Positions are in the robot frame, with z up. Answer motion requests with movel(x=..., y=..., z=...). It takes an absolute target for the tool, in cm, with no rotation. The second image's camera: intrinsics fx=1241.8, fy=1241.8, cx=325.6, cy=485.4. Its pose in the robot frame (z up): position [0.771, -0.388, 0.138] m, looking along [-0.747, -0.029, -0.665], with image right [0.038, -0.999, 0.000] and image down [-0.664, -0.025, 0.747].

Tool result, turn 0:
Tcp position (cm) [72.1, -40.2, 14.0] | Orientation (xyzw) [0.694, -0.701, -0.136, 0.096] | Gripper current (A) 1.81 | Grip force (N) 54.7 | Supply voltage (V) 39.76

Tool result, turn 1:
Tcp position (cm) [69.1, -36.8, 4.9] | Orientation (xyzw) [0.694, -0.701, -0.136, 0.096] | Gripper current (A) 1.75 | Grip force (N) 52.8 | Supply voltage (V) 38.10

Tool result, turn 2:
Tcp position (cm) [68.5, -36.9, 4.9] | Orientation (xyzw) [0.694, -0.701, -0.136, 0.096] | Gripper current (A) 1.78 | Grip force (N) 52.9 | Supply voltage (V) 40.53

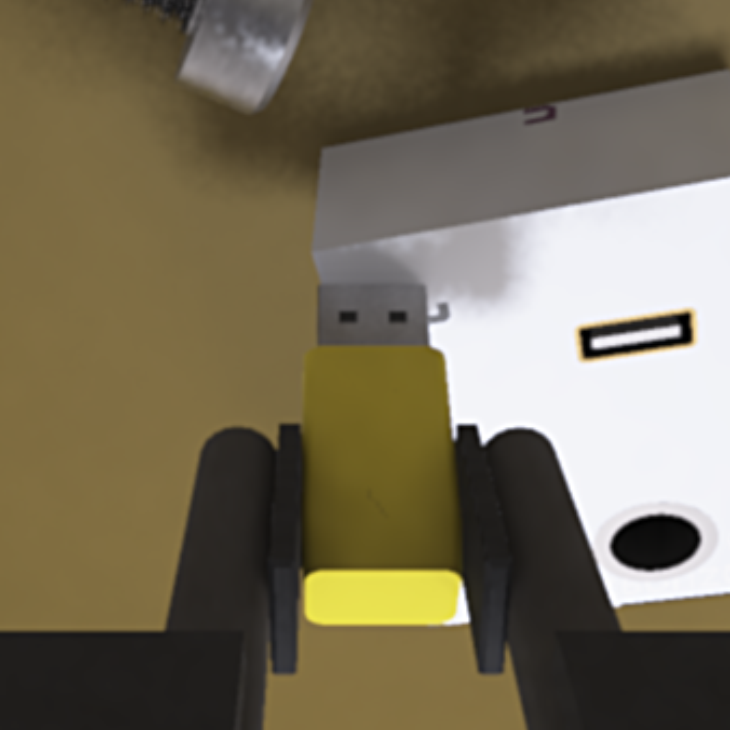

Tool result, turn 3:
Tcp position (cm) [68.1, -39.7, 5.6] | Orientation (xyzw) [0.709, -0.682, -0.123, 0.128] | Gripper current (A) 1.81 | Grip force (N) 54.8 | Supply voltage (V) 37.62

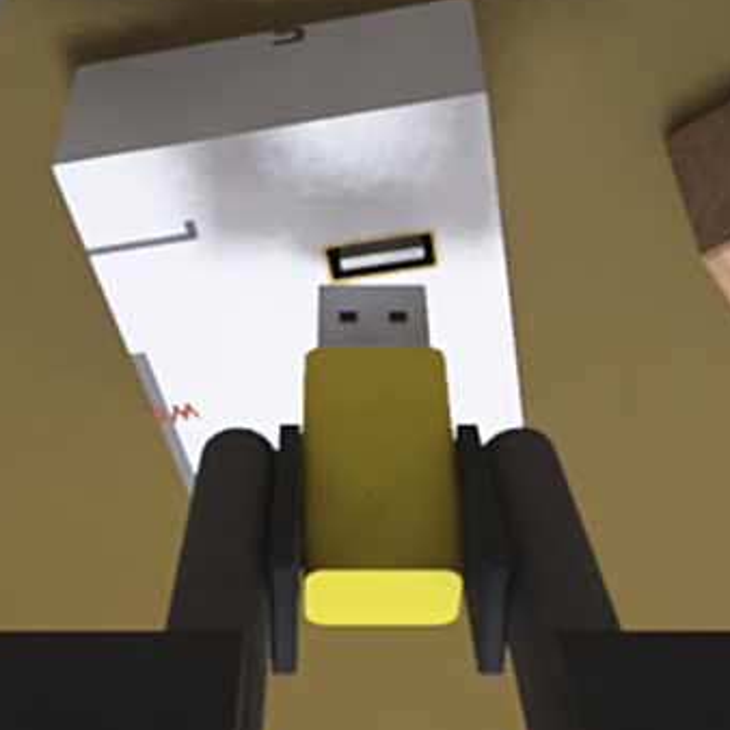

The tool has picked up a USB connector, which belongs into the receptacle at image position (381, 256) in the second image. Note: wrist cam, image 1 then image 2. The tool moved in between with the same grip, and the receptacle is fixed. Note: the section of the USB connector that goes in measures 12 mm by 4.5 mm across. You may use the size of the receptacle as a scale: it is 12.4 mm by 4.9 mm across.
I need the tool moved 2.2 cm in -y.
movel(x=68.1, y=-41.9, z=5.6)
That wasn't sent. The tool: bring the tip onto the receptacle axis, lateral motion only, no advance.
movel(x=68.1, y=-39.8, z=5.6)
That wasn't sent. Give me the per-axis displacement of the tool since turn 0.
[-4.0, 0.5, -8.4]
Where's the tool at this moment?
[68.1, -39.7, 5.6]
